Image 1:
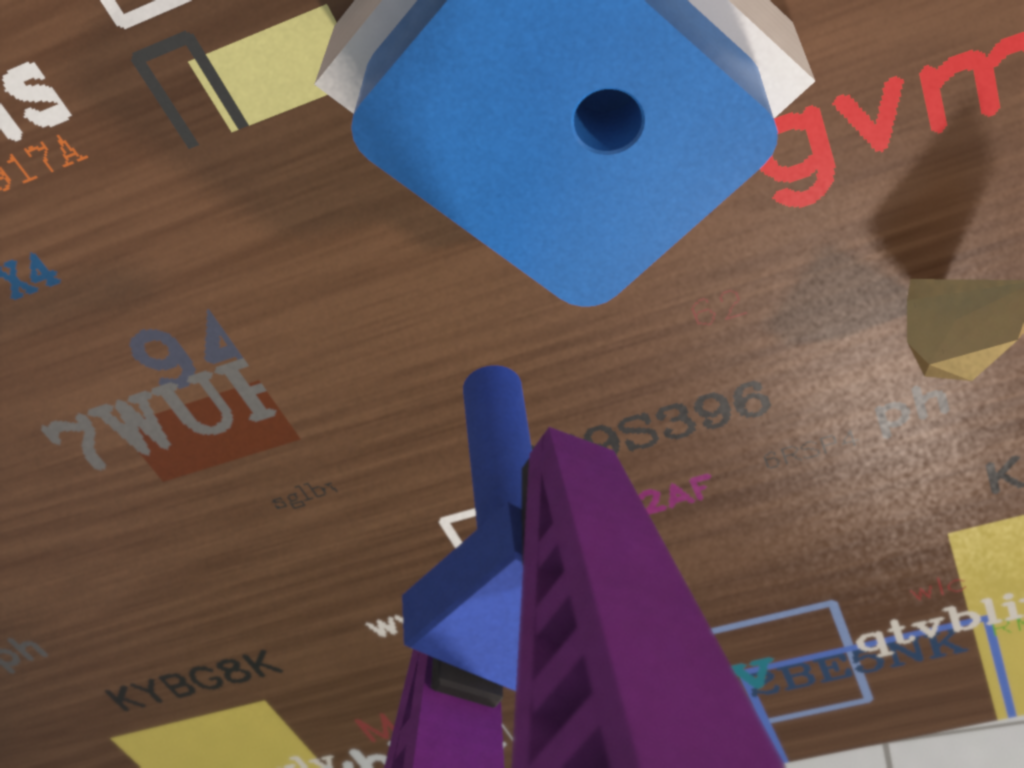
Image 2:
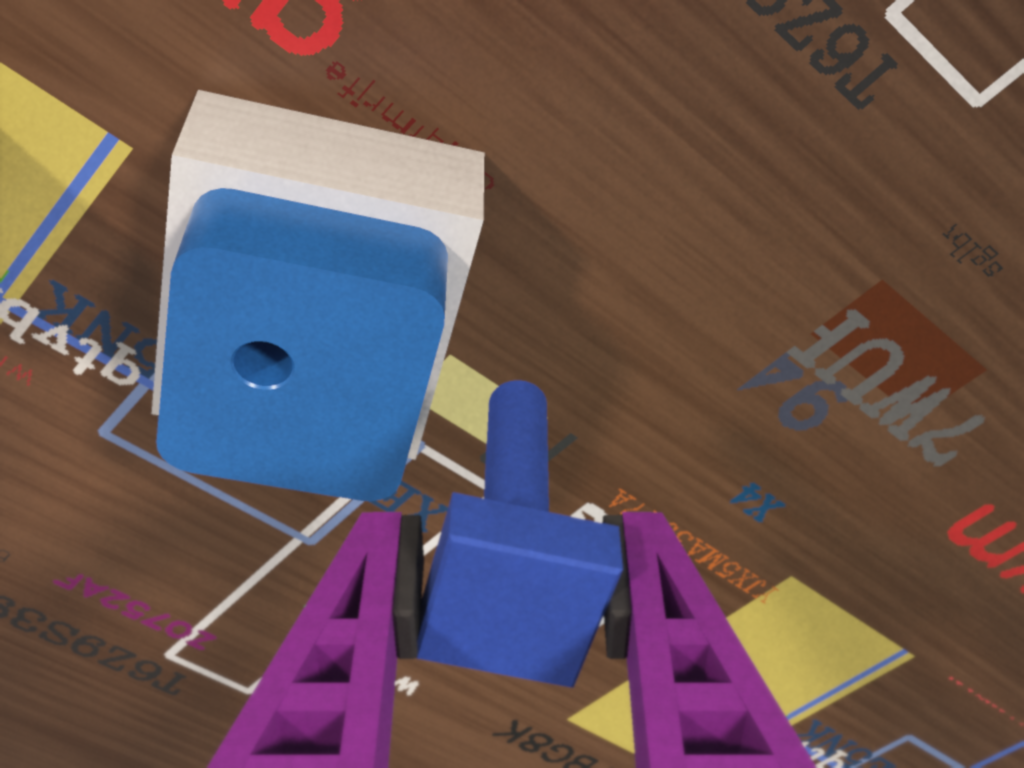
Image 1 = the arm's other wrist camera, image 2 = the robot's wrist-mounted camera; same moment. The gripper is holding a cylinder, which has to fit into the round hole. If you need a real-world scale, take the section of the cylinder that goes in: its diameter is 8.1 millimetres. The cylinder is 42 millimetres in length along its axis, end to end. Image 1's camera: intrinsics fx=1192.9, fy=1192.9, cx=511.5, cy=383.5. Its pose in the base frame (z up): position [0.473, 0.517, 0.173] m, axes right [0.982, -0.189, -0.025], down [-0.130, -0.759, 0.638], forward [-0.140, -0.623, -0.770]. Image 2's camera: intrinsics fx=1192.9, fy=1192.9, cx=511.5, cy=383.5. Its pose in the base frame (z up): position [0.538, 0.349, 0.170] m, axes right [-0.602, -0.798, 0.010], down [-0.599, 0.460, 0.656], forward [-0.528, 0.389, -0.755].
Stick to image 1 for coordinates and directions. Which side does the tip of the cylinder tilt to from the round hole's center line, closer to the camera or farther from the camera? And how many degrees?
closer, 2 degrees
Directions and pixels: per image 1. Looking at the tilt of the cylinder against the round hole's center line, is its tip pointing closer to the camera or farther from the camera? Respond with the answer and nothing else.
closer
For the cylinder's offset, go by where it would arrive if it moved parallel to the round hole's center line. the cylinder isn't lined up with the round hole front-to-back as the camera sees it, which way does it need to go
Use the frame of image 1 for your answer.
forward, toward the camera
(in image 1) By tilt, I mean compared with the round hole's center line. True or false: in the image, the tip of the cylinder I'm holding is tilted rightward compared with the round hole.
False
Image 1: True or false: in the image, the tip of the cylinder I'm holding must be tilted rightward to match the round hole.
True
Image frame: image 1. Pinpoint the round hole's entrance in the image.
(607,121)
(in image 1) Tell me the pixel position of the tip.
(491,384)
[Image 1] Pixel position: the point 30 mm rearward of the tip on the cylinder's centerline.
(513,550)
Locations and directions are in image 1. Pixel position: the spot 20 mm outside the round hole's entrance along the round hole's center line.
(614,204)
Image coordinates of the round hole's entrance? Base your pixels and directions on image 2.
(262,365)
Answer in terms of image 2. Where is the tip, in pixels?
(517,402)
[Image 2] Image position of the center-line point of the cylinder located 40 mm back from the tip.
(514,604)
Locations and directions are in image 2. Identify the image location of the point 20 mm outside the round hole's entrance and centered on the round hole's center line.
(240,461)
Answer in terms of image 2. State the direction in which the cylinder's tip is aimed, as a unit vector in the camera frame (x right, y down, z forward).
[0.01, -0.56, 0.83]
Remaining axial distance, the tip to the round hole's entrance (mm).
10.8 mm
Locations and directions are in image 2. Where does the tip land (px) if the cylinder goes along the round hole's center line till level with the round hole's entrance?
(516,353)
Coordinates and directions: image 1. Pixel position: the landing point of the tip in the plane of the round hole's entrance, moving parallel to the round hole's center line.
(494,337)
